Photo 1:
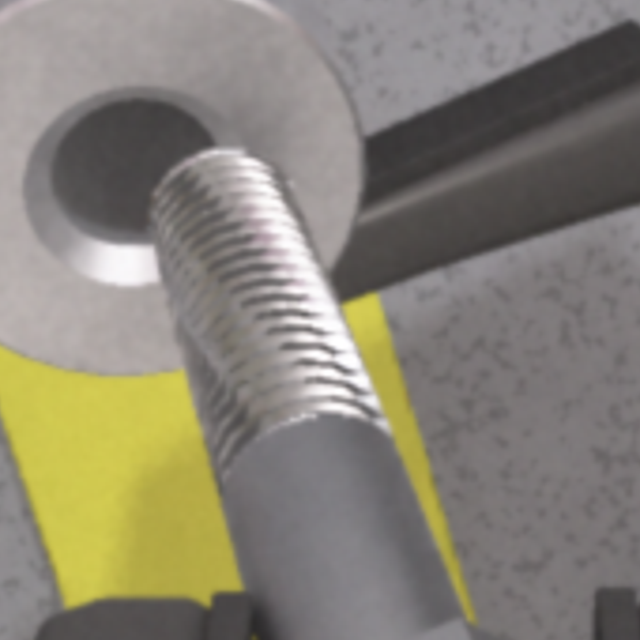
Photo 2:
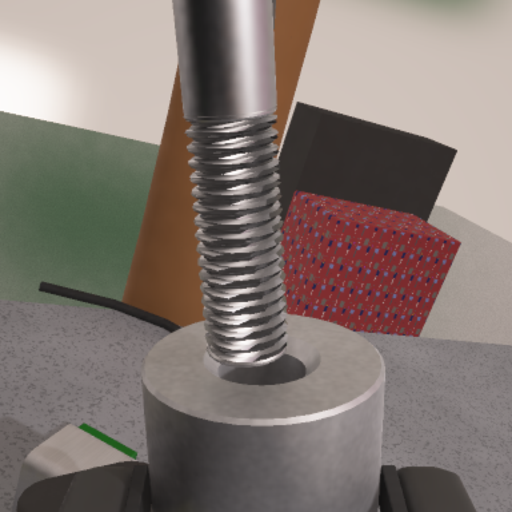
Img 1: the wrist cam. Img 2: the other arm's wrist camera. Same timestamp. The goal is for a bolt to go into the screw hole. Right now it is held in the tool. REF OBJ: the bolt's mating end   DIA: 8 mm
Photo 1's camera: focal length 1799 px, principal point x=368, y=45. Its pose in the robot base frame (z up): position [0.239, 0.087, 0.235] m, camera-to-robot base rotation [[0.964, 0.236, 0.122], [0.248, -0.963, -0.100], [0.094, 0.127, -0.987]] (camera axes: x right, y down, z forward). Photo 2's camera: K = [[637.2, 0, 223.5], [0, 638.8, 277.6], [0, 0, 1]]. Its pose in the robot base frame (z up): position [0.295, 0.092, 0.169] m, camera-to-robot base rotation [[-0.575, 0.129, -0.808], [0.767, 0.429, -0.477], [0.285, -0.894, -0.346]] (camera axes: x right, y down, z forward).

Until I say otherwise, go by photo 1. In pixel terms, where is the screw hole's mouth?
x=138, y=187

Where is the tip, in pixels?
x=220, y=209

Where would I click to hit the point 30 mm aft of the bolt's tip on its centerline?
x=357, y=618

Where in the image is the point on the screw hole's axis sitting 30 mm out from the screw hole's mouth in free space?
x=183, y=573

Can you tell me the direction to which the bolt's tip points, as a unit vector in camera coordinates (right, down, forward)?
[-0.24, -0.44, 0.87]

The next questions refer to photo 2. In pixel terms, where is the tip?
x=247, y=348

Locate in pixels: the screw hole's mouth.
x=261, y=357

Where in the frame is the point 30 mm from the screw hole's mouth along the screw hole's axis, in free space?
x=256, y=47

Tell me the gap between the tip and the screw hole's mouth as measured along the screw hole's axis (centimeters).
0.28 cm

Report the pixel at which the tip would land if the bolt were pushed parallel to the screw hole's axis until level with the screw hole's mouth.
x=248, y=374

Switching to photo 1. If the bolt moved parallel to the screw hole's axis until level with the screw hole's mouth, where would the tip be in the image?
x=215, y=183

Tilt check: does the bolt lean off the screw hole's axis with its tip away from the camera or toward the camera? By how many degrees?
Toward, 2°

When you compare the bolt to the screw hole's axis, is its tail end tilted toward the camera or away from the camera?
Away

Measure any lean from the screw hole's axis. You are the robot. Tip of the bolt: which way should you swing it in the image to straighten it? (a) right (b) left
a

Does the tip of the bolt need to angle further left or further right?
Further right

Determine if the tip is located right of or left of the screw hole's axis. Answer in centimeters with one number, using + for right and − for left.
0.41

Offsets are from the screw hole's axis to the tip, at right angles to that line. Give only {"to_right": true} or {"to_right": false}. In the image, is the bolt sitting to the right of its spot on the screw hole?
{"to_right": true}

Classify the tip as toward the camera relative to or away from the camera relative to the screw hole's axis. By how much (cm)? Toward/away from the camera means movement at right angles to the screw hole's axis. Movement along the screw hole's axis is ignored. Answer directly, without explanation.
Away, 0.05 cm

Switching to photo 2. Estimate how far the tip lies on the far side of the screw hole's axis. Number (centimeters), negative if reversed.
-0.39
